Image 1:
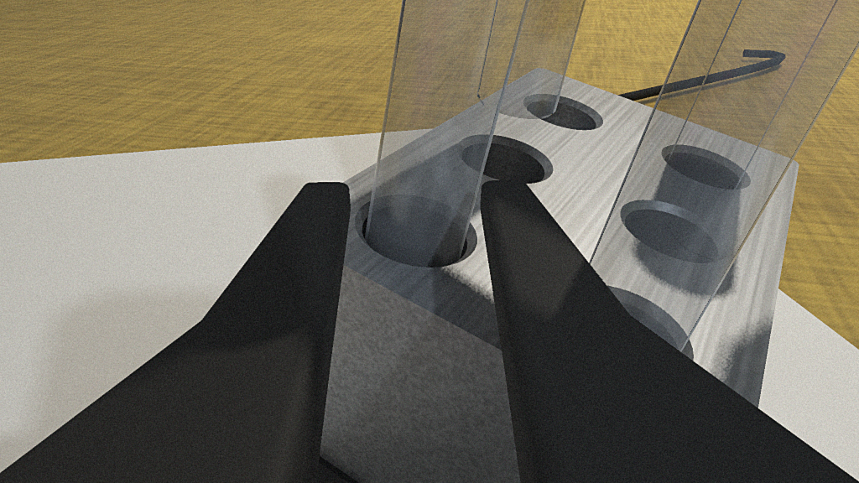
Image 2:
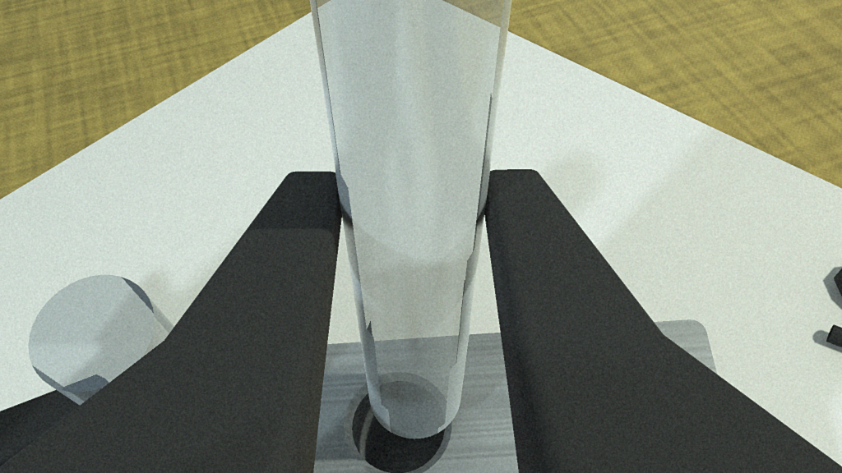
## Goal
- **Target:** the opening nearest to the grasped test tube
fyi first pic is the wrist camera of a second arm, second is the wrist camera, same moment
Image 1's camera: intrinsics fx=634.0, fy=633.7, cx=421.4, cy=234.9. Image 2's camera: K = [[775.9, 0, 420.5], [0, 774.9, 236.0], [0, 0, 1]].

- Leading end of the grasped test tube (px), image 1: [515, 105]
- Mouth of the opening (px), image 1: [504, 157]
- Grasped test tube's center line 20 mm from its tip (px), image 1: [538, 8]
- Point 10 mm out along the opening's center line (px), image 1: [517, 115]
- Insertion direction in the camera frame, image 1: [-0.18, 0.81, 0.56]
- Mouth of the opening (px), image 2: [397, 423]
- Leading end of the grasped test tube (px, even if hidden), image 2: [415, 395]
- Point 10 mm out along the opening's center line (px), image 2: [393, 409]
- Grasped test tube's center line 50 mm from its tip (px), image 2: [413, 257]
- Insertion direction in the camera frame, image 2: [0.05, 0.48, 0.87]
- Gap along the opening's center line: 10.1 mm
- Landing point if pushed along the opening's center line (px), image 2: [418, 411]
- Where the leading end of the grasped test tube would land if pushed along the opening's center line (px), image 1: [503, 147]

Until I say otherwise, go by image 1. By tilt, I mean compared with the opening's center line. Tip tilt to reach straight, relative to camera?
4° away from the camera.

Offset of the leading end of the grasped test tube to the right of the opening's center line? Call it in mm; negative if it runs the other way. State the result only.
-0.9

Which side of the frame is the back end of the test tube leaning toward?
Left

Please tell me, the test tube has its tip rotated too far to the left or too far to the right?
Too far to the right.

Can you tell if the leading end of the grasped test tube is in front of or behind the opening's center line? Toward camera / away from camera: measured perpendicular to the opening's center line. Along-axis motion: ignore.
Behind

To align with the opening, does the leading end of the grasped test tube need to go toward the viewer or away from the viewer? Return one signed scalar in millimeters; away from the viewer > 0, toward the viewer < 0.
-4.6

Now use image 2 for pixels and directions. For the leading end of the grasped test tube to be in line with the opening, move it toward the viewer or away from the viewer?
Toward

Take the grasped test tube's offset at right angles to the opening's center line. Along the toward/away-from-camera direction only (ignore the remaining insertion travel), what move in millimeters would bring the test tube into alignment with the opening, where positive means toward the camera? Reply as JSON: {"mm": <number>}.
{"mm": 1.5}
